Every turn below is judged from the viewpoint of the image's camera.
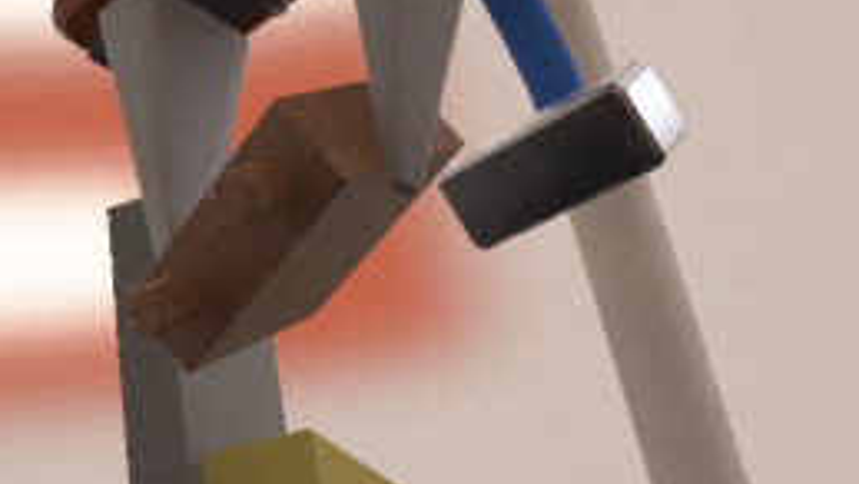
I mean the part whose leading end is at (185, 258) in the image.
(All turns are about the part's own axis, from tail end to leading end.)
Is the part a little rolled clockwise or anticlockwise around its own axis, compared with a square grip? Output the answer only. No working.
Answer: Anticlockwise

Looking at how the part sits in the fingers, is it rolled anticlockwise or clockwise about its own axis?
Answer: Anticlockwise
